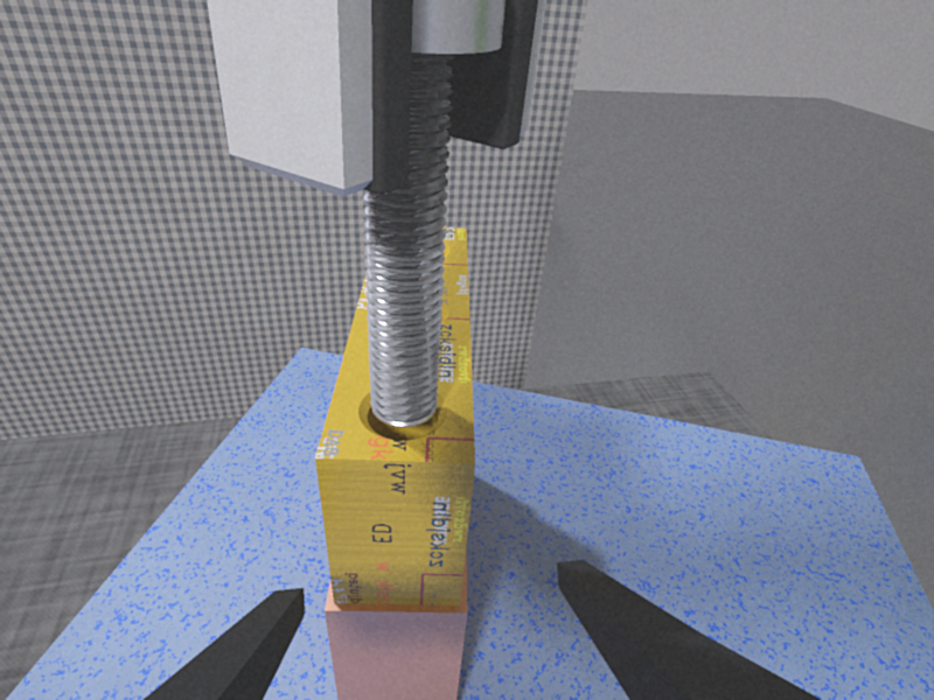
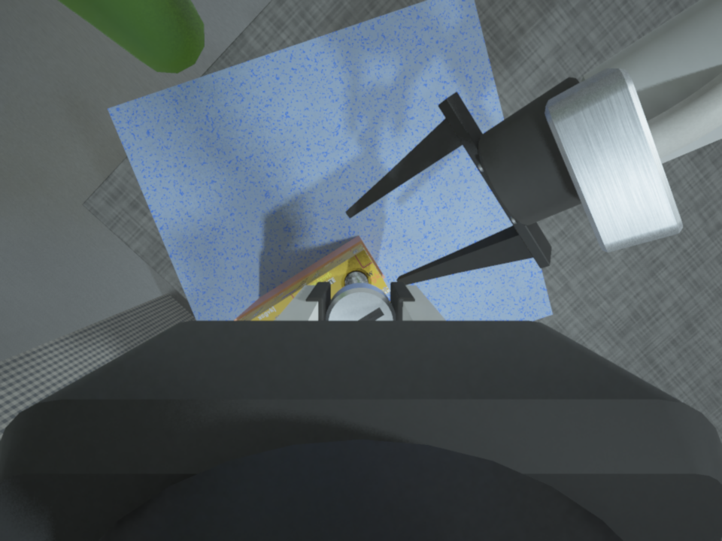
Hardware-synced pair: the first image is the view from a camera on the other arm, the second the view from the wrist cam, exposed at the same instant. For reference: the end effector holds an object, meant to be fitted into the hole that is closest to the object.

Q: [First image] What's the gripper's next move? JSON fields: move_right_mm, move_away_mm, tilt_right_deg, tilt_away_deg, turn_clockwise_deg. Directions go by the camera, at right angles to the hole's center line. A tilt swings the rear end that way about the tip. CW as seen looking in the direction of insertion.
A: {"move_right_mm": -0.2, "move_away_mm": 0.2, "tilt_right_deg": 0, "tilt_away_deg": 0, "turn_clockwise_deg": 0}
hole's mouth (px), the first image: (403, 409)
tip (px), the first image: (404, 406)
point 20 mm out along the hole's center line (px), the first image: (403, 341)
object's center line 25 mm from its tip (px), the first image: (404, 318)
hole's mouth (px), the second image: (356, 282)
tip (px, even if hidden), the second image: (356, 282)
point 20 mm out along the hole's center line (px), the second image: (357, 289)
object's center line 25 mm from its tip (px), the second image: (357, 290)
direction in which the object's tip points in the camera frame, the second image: [-0.03, -0.14, 0.99]
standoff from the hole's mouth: 0.0012 m
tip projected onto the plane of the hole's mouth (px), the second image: (356, 282)
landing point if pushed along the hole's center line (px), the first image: (404, 410)
